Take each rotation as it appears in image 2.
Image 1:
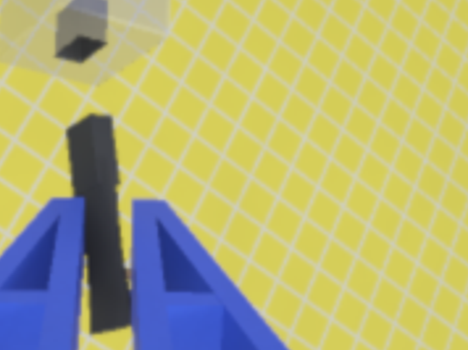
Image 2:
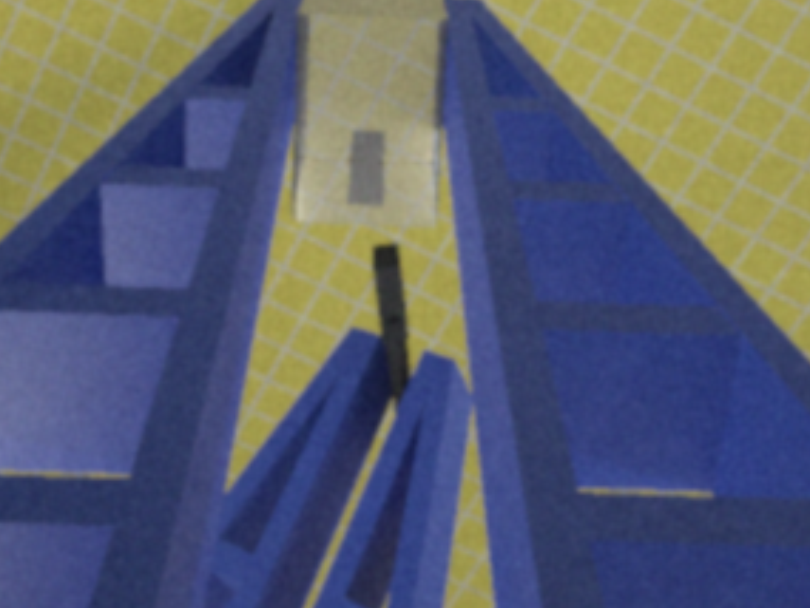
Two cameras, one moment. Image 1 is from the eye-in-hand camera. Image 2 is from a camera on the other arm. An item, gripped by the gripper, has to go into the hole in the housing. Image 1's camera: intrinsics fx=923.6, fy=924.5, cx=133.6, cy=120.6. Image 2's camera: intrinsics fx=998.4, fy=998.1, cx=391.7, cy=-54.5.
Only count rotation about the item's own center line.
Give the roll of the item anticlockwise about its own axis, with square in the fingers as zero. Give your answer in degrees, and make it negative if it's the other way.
31
